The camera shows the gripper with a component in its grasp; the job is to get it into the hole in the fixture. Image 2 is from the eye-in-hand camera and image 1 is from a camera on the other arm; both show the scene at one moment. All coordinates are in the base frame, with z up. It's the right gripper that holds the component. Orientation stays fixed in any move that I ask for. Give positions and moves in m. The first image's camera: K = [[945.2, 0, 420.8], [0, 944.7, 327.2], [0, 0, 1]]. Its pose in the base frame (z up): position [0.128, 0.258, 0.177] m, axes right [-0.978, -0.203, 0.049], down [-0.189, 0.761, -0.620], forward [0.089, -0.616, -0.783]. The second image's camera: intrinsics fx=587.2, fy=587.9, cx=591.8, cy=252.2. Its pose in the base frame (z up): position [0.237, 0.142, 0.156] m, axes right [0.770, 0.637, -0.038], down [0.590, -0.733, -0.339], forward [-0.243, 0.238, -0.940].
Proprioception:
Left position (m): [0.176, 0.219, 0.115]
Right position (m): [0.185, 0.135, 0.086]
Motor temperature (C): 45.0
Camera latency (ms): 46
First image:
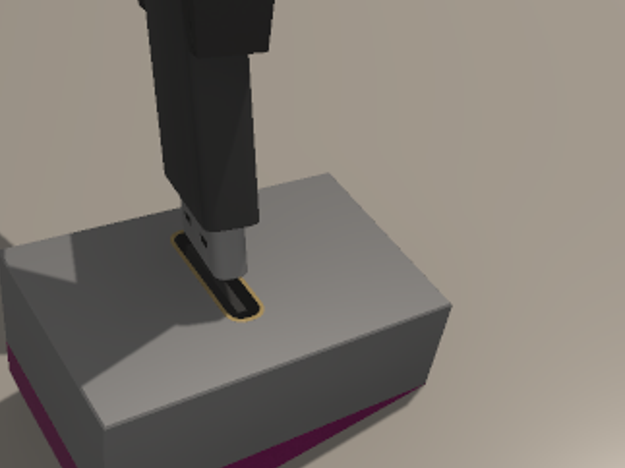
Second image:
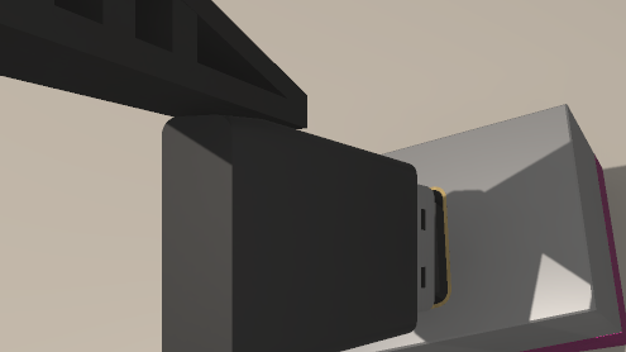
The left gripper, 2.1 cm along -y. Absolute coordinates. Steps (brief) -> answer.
Now at [0.176, 0.219, 0.115]
Move by [0.000, -0.021, 0.000]
x: 0.176 + 0.000 = 0.176
y: 0.219 - 0.021 = 0.198
z: 0.115 + 0.000 = 0.115
=> [0.176, 0.198, 0.115]
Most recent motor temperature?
45.0 C
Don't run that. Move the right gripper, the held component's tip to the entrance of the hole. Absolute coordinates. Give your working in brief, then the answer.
Now at [0.185, 0.135, 0.086]
Move by [-0.001, 0.002, -0.004]
x: 0.185 - 0.001 = 0.184
y: 0.135 + 0.002 = 0.137
z: 0.086 - 0.004 = 0.082
=> [0.184, 0.137, 0.082]
